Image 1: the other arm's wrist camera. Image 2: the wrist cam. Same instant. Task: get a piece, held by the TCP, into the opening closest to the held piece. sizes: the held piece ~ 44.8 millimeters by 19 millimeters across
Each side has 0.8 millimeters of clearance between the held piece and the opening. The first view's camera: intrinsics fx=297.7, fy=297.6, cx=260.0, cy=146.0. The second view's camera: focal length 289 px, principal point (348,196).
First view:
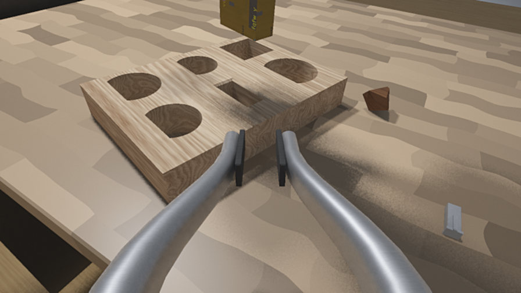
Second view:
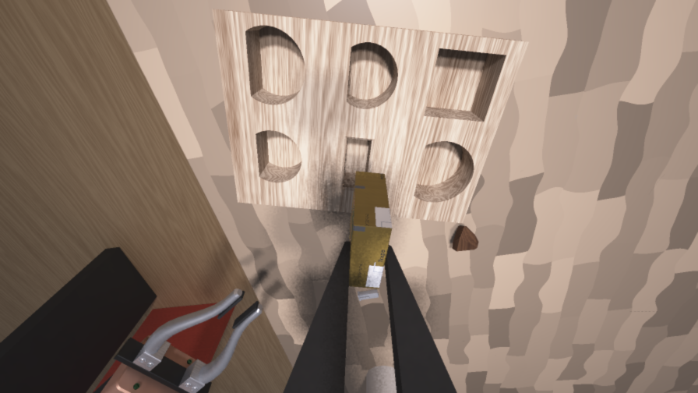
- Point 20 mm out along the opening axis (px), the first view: (239,71)
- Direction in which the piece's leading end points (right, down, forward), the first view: [-0.06, 0.74, 0.66]
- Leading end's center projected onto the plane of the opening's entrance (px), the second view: (365,166)
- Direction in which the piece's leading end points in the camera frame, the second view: [0.04, -0.54, 0.84]
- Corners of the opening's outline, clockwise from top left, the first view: (215,85), (232,78), (264,97), (247,105)
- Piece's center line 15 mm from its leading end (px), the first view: (246,11)
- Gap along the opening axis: 55.3 mm
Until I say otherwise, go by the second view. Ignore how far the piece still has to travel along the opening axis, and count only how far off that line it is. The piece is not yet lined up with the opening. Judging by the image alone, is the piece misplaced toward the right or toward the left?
Toward the right
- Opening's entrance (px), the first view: (239,91)
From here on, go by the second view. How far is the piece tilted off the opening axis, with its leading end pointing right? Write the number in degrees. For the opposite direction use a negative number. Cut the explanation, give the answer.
0.3
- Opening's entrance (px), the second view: (356,165)
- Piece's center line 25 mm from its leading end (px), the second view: (366,222)
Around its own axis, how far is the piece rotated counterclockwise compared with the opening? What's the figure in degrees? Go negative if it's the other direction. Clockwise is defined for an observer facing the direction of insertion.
0.0
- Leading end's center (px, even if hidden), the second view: (366,200)
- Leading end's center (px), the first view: (245,30)
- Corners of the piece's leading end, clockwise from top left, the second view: (356,171), (383,174), (374,226), (350,223)
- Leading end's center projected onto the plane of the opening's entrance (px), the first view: (245,88)
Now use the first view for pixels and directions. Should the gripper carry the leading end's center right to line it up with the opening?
No
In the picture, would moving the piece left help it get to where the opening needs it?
Yes
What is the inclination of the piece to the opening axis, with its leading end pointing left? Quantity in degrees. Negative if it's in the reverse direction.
0.8
